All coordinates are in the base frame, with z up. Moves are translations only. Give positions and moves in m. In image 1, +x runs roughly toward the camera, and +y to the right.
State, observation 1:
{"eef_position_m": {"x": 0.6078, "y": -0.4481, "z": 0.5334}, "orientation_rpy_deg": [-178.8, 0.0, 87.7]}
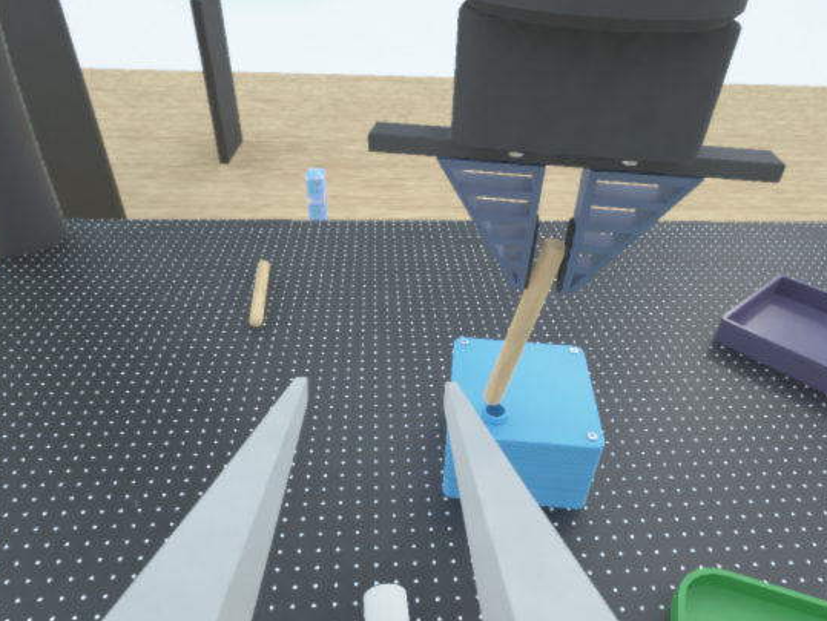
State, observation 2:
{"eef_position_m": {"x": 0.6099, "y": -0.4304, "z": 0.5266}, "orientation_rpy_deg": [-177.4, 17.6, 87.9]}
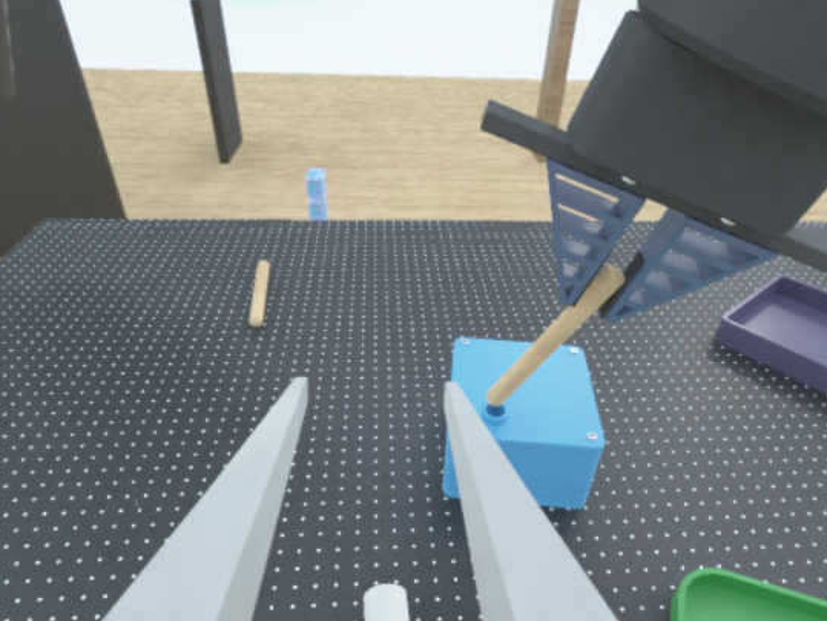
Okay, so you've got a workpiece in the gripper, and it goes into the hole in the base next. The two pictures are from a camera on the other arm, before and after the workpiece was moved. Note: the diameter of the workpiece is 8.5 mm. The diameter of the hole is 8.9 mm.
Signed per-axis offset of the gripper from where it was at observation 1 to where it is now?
{"x": 0.0021, "y": 0.0177, "z": -0.0068}
